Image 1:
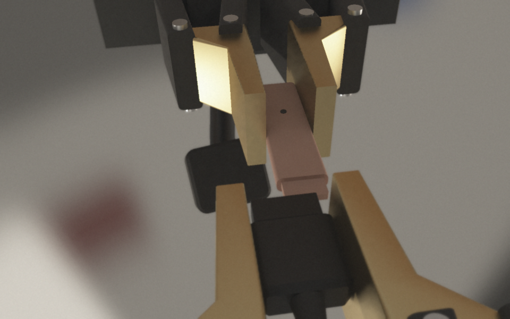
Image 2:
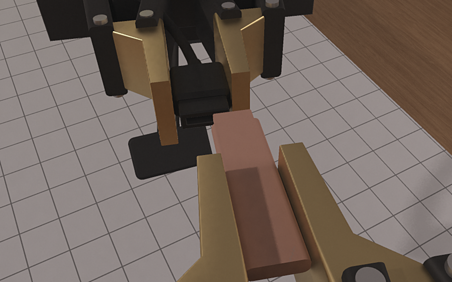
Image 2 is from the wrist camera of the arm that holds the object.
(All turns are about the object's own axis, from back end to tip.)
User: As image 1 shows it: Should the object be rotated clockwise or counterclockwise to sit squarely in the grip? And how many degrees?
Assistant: 0 degrees

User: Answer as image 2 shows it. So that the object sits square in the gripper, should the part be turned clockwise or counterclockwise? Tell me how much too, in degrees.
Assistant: 0 degrees
